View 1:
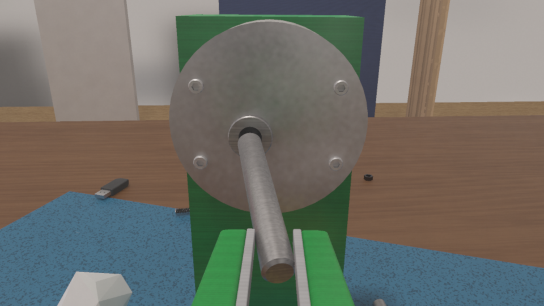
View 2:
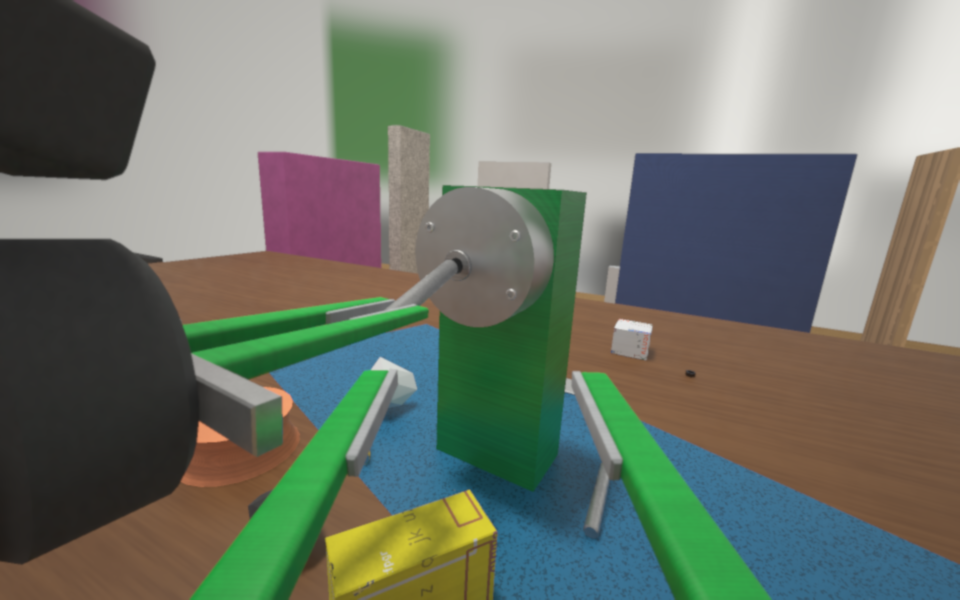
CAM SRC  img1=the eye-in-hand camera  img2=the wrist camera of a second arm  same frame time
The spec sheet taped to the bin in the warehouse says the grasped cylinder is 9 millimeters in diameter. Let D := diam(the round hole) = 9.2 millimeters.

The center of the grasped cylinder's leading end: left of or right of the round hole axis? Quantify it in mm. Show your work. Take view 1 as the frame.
Tip at (249, 142), round hole at (250, 138)
Gap along the axis ≈ 5.1 mm
Pushed straight in, it lands at (250, 137)
Its miss has a component of 0.1 px left
Scale that way ≈ 2.56 px/mm
Offset = 0.1 / 2.56 = 0.0 mm
=> 0.0 mm
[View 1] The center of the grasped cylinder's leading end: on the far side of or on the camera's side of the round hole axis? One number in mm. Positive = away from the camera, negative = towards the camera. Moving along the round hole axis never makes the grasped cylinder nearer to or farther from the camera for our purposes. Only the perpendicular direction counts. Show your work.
View 1: tip at (249, 142), round hole at (250, 138)
View 2: tip at (450, 266), round hole at (456, 265)
Let g be the gap along the axis, d the offset away from view 1's camera, and s the offset to the right in view 1
s ≈ 0.0 mm
In view 1 it looks 1.6 mm out along the axis: 0.31 g + 0.95 d = 1.6
In view 2 it looks 3.0 mm out along the axis: 0.58 g + 0.4 d - 0.71 s = 3.0
Solving: g = 5.2 mm, d = 0.0 mm
=> 0.0
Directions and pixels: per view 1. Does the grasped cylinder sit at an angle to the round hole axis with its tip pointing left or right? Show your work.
Tip at (249, 142)
50 mm back along its center line: (270, 234)
If it were straight, that would be at (236, 203)
The difference has a component of 40.3 px right
At about 3.73 px/mm, that's 40.3 / 3.73 = 10.8 mm
Its back end leans asin(10.8 / 50) = 12° that way, so its tip points left
=> left
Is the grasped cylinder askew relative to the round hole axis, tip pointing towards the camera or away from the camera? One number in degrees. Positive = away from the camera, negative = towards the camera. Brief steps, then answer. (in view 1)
Tip at (249, 142)
50 mm back along its center line: (270, 234)
If it were straight, that would be at (236, 203)
The difference has a component of 28.6 px away from the camera
At about 3.3 px/mm, that's 28.6 / 3.3 = 8.7 mm
Its back end leans asin(8.7 / 50) = 10° that way, so its tip points towards the camera
=> -10
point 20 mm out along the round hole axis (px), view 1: (246, 155)
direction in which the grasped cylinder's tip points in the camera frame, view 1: [-0.17, -0.53, 0.83]
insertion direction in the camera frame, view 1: [0.01, -0.34, 0.94]
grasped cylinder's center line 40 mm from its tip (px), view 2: (415, 297)
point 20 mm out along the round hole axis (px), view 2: (434, 270)
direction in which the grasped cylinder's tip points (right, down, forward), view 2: [0.35, -0.42, 0.84]
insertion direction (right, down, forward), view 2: [0.51, -0.19, 0.84]
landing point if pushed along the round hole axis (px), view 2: (456, 265)
